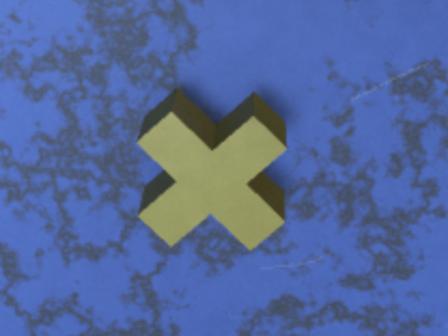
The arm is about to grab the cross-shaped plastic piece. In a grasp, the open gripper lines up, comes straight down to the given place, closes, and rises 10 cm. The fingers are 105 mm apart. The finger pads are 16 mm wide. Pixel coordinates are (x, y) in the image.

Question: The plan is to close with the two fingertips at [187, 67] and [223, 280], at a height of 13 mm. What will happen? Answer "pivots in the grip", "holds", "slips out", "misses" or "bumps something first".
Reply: holds
